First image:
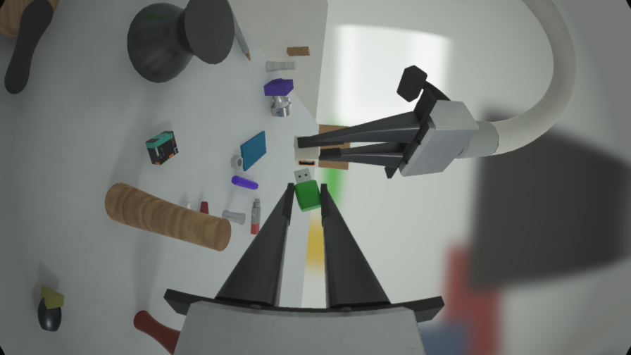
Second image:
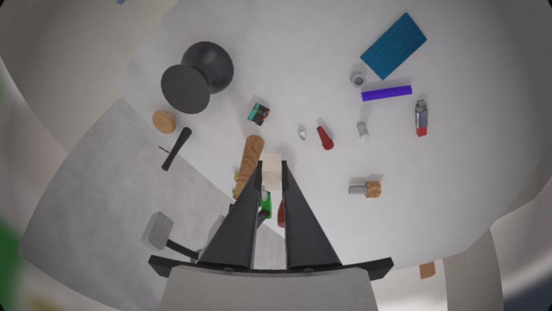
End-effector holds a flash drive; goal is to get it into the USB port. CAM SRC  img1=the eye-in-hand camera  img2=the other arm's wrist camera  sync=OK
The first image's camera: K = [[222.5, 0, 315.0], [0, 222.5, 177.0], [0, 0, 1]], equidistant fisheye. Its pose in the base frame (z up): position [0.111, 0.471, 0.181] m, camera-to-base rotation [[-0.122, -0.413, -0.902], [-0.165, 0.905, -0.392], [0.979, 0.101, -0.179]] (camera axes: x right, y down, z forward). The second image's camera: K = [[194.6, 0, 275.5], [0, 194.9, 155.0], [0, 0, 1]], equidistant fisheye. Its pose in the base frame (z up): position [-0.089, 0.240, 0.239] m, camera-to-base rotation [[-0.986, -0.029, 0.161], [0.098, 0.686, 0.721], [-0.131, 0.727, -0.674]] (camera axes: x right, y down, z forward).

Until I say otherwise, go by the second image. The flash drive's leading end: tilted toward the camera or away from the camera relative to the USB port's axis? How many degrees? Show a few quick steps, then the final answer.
Leading end at [263, 188]
20 mm back along its center line: [266, 204]
If it were straight, that would be at [264, 200]
The difference has a component of 4.3 px toward the camera
At about 0.75 px/mm, that's 4.3 / 0.75 = 5.7 mm
Its rear end leans asin(5.7 / 20) = 17° that way, so its leading end points away from the camera
So: away, 17 degrees

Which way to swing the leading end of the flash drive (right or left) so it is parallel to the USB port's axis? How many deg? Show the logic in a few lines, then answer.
Leading end at [263, 188]
20 mm back along its center line: [266, 204]
If it were straight, that would be at [264, 200]
The difference has a component of 1.5 px right
At about 0.96 px/mm, that's 1.5 / 0.96 = 1.6 mm
Its rear end leans asin(1.6 / 20) = 5° that way, so its leading end points left
So: right, 5 degrees

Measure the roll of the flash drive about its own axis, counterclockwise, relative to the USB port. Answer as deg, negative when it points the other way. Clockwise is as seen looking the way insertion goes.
0

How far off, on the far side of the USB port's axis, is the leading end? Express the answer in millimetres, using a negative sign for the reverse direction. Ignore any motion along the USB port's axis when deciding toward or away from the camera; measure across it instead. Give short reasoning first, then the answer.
The second image: leading end at [263, 188], USB port at [272, 181]
The first image: leading end at [301, 170], USB port at [306, 163]
Let g be the gap along the axis, d the offset away from the second image's camera, and s the offset to the right in the second image
s ≈ -8.2 mm
In the second image it looks 6.0 mm out along the axis: 0.7 g - 0.71 d - 0.02 s = 6.0
In the first image it looks -4.3 mm across the axis (right is positive): -1.0 d - 0.03 s = -4.3
Solving: g = 12.9 mm, d = 4.5 mm
So: 4.5
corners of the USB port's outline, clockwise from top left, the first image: [299, 161], [314, 161], [313, 164], [299, 164]
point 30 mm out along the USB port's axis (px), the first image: [305, 194]
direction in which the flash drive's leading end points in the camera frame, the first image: [-0.27, -0.89, 0.37]
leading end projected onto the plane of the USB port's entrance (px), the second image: [263, 178]
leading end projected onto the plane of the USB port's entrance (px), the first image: [301, 157]
